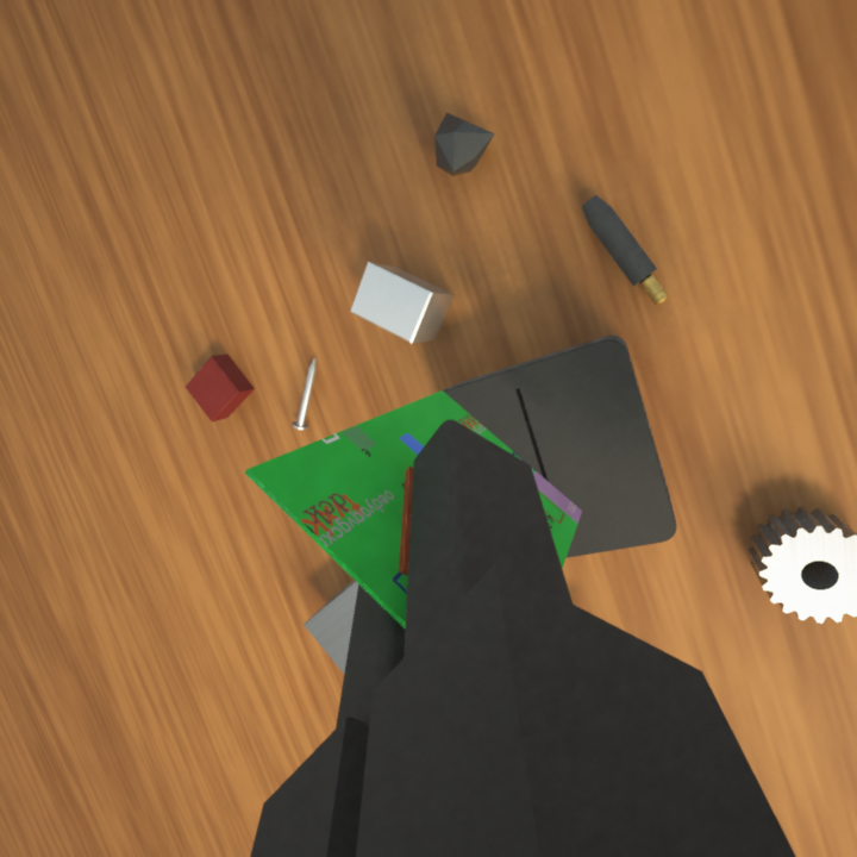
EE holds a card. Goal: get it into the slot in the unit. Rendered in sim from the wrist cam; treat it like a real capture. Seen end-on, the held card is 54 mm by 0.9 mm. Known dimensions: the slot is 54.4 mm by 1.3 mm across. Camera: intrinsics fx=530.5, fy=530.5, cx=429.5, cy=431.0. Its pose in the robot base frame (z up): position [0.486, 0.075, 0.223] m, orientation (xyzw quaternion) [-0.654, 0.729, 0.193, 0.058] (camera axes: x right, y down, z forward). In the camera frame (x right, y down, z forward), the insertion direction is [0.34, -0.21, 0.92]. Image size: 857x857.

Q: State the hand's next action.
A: Swing the card's tail end 3° right, pivoting on its tip. Turn it 34° clockwise, as seen from its tail end. Shift the card 0.004 m right and 0.012 m down in the image. Then slide it straight in.
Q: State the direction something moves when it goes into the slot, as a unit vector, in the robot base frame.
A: [0.00, 0.00, -1.00]
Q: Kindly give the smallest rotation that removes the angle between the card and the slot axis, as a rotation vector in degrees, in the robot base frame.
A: [3, 0, 0]
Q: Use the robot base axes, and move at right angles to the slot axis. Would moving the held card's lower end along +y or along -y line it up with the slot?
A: -y
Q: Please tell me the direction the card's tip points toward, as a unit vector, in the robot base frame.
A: [0.01, -0.05, -1.00]
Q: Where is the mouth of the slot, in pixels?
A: [539, 460]
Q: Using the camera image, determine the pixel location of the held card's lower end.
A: [509, 449]
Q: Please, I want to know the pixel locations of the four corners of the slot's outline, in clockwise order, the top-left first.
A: [516, 391], [519, 390], [562, 527], [558, 528]
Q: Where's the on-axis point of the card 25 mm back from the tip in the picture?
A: [485, 474]
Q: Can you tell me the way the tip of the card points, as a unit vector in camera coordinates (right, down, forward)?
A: [0.38, -0.21, 0.90]
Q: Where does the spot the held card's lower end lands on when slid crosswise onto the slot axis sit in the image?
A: [521, 491]
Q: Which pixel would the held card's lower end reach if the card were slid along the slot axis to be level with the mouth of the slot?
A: [529, 426]
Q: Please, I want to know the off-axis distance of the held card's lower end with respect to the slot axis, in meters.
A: 0.013
